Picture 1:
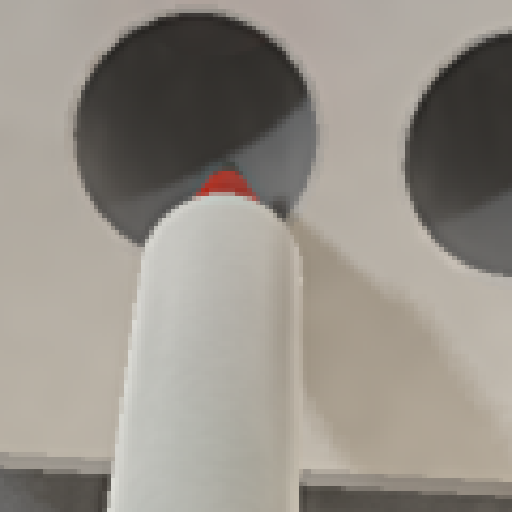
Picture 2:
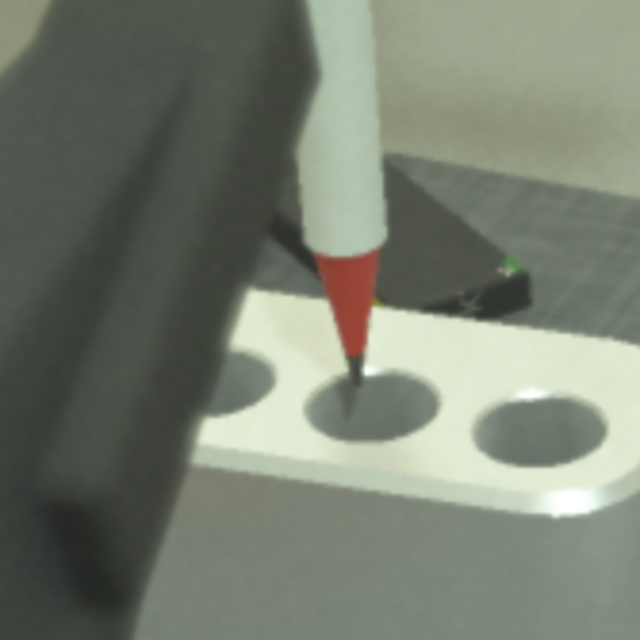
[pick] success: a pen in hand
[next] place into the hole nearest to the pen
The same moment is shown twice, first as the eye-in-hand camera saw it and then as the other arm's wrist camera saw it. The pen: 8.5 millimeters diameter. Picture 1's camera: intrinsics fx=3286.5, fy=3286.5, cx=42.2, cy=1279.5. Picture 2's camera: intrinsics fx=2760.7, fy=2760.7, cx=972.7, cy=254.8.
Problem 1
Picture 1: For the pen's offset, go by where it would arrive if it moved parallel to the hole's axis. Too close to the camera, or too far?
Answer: Too far.
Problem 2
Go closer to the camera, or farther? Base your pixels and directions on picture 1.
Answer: Closer.
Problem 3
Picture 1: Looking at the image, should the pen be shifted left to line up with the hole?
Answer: Yes
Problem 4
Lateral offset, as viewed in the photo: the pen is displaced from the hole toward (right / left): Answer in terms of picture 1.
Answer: Right
